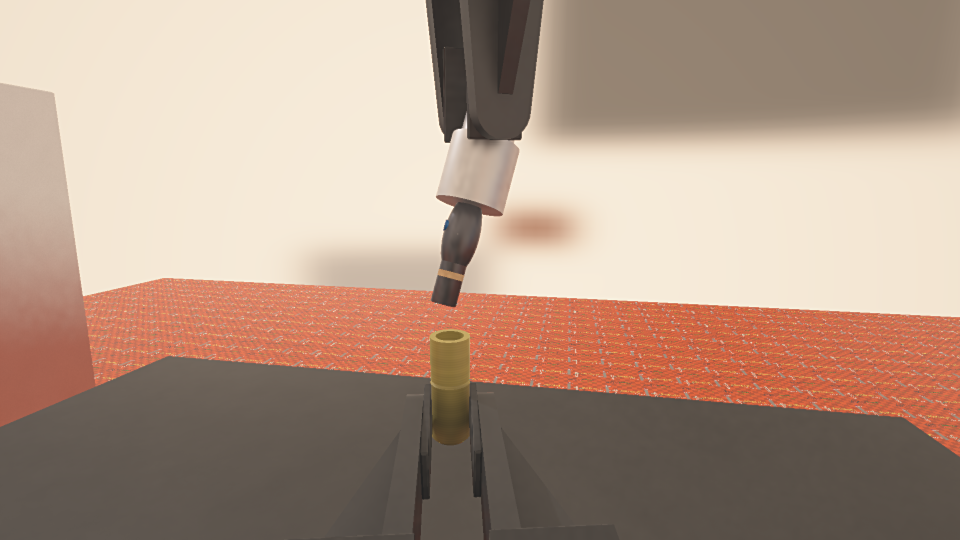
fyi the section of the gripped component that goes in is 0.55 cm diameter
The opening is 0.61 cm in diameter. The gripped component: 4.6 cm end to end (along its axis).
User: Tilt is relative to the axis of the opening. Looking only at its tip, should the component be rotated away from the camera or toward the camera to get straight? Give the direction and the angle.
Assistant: Away from the camera, 13°
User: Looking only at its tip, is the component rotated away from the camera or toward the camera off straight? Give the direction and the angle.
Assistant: Toward the camera, 13°
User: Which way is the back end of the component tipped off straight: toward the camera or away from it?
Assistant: The back end is tipped away from the camera.
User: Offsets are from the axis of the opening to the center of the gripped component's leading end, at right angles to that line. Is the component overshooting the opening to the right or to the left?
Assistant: left
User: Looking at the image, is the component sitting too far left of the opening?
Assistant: Yes
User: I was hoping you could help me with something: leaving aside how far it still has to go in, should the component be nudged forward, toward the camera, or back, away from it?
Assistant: back
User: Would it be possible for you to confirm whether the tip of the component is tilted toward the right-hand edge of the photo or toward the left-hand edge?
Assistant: It is tilted toward the left-hand edge.
